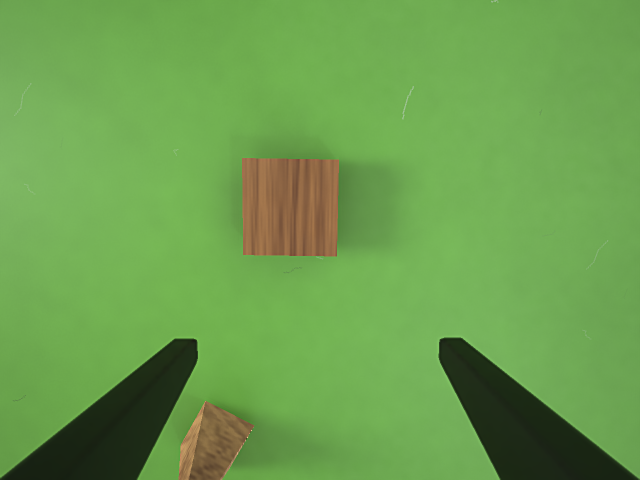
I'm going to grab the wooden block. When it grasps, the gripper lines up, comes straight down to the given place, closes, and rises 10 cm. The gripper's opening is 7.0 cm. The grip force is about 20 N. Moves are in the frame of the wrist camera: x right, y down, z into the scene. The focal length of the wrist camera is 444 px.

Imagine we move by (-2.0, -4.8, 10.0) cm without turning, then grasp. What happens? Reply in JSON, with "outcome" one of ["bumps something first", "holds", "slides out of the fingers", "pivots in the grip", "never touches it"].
{"outcome": "holds"}

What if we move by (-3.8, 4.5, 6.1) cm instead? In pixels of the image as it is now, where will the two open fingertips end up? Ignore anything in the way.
(147, 419) and (311, 419)

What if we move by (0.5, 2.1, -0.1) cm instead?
(213, 424) and (456, 423)

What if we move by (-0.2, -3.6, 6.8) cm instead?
(235, 230) and (392, 230)

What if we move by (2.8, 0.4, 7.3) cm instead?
(302, 317) and (456, 317)

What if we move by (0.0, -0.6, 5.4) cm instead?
(233, 303) and (404, 302)

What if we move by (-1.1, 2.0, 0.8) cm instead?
(169, 408) and (396, 407)

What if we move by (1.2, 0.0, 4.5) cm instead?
(260, 321) and (439, 321)

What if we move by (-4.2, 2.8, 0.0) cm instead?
(53, 447) and (294, 446)
